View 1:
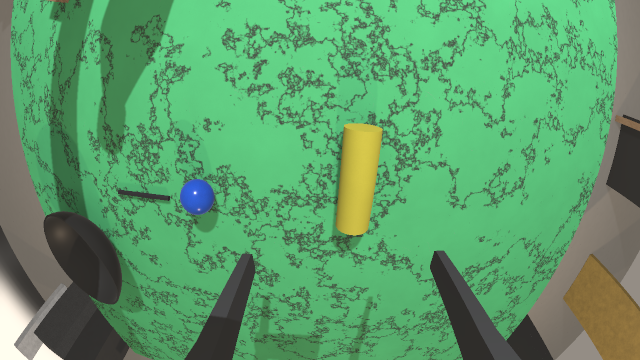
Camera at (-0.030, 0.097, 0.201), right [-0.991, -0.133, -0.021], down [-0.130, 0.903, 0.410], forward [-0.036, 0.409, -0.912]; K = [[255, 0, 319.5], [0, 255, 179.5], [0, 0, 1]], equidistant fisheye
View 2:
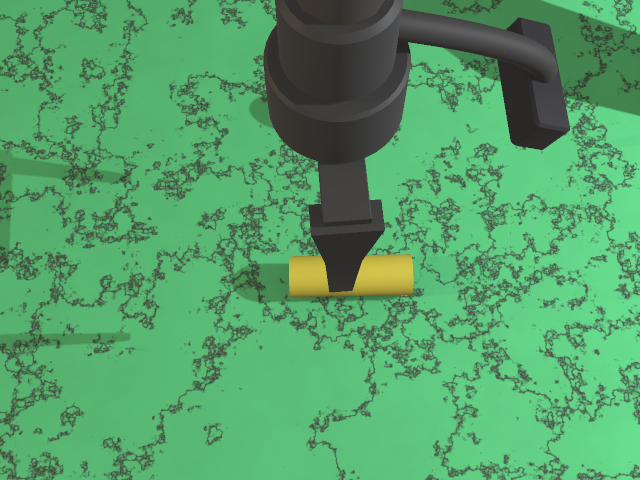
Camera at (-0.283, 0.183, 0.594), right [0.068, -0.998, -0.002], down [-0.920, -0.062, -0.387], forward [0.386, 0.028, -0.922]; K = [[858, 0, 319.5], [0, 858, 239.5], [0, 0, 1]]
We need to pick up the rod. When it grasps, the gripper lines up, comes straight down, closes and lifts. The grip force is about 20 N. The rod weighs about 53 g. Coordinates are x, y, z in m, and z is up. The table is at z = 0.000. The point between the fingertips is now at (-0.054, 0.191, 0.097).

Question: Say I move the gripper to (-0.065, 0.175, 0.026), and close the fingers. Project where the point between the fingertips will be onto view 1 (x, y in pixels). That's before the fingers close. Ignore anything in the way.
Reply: (357, 184)

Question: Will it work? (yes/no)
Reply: no

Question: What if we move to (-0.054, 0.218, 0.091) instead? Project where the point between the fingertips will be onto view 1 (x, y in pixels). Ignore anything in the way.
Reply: (335, 287)

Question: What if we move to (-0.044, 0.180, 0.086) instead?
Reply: (330, 233)

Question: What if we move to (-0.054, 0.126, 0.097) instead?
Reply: (371, 150)

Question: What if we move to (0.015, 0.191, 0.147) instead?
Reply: (187, 316)
